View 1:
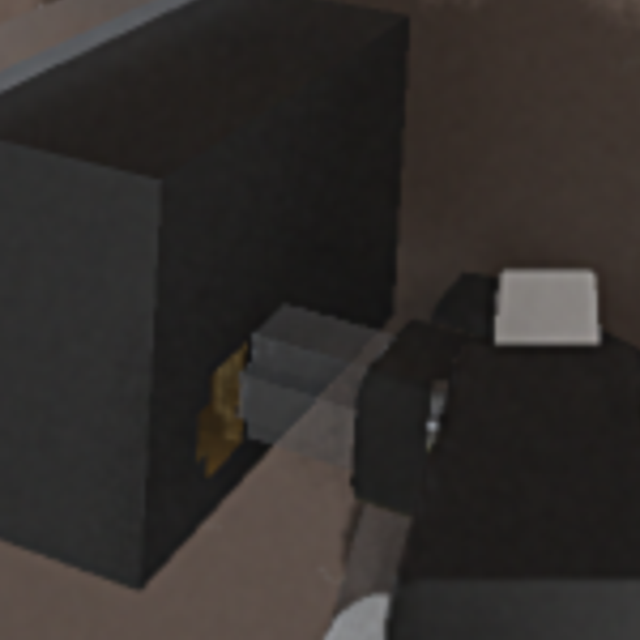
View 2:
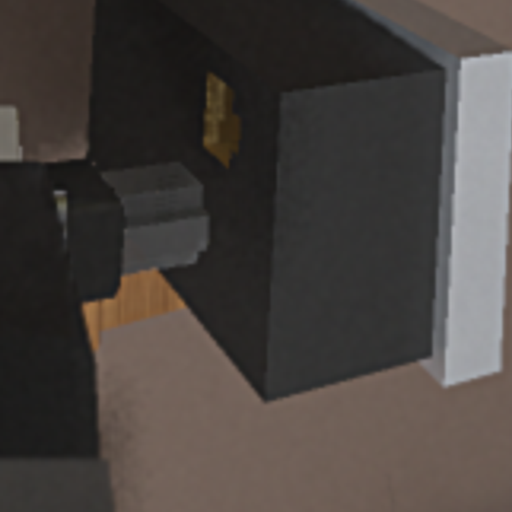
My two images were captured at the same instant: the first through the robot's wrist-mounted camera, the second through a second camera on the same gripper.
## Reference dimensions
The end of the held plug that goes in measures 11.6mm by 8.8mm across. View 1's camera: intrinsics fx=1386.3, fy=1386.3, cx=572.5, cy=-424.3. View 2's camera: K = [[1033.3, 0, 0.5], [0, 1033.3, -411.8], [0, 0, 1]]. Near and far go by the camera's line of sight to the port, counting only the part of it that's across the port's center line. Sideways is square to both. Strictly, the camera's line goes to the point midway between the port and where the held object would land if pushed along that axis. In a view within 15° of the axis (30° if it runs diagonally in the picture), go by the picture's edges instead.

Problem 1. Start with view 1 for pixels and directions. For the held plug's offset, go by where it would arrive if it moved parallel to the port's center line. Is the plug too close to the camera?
Yes.
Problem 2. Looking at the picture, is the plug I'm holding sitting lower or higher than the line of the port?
higher
